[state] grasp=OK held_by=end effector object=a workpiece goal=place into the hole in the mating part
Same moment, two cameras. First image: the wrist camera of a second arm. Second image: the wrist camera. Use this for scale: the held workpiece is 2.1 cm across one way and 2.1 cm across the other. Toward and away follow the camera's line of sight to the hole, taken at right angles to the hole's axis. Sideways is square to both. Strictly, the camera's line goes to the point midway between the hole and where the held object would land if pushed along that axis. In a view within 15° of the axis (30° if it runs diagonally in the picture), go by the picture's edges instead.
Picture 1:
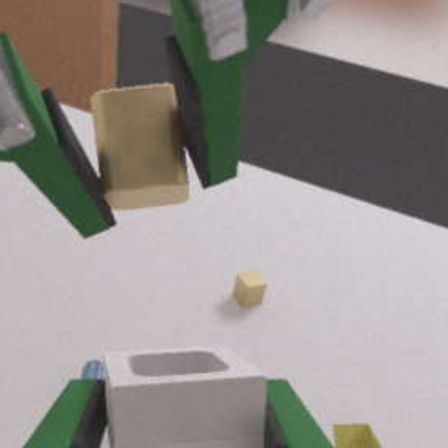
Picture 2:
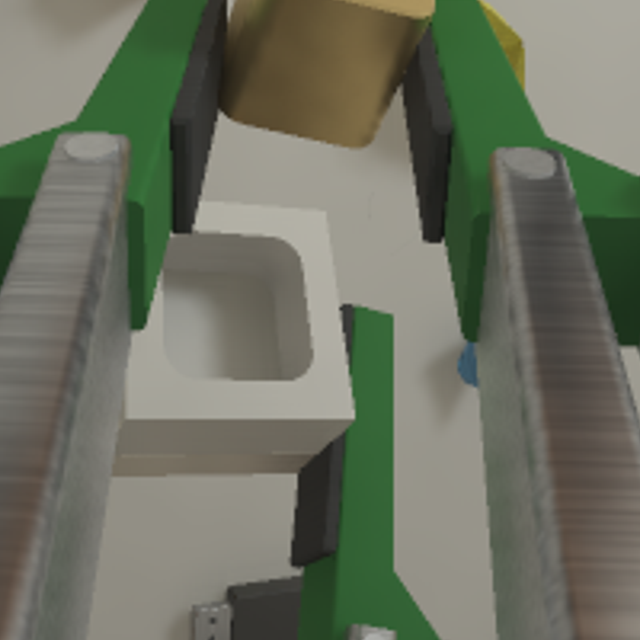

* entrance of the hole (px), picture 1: (176, 362)
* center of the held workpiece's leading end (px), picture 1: (147, 198)
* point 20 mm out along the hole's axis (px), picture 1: (174, 281)
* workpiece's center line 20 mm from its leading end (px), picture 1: (138, 117)
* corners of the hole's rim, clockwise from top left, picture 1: (125, 355), (209, 350), (235, 371), (134, 378)
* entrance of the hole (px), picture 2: (237, 303)
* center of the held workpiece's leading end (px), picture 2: (297, 82)
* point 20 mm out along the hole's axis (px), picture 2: (283, 239)
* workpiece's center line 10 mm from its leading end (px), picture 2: (319, 26)
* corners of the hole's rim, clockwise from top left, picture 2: (160, 228), (299, 238), (316, 381), (164, 378)
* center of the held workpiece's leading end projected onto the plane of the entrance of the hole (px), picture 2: (206, 228)
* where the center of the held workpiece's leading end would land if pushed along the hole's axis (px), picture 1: (152, 353)

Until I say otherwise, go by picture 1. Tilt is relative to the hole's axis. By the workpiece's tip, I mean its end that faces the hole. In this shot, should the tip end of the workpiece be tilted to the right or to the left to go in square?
It should be tilted to the left.

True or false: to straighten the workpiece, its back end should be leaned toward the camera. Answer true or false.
true

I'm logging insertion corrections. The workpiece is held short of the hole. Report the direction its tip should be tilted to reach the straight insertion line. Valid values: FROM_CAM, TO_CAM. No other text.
FROM_CAM

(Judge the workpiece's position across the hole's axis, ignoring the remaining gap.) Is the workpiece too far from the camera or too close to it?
Too far from the camera, by 11 mm.

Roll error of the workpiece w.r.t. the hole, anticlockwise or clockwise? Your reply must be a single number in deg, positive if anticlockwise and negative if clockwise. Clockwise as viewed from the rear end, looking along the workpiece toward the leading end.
-11

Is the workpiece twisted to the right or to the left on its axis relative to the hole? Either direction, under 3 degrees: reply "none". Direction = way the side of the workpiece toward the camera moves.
left
